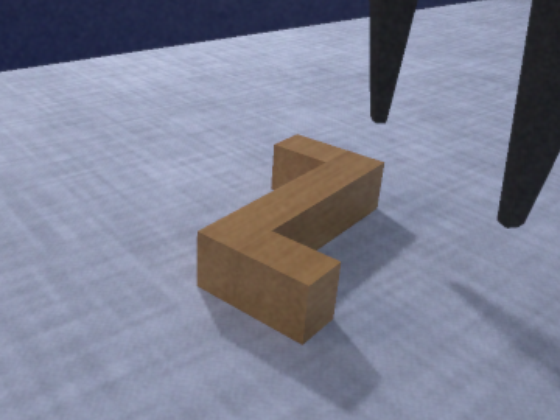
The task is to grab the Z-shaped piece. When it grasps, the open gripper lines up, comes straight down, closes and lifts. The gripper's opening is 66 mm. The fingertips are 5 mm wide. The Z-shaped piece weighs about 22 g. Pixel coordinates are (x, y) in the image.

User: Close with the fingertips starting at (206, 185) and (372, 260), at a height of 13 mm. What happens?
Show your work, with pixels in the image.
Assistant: Way in: clear.
The fingers overlap it by 6 mm from their tips.
Width at the pads: 14 mm
Once gripped, the pads press on it head-on.
Weight: about 22 g
Center of mass: (299, 218), 11 mm horizontally from the middle of where it's gripped
The pads can hold that.
Answer: It's held firmly, and lifts cleanly.
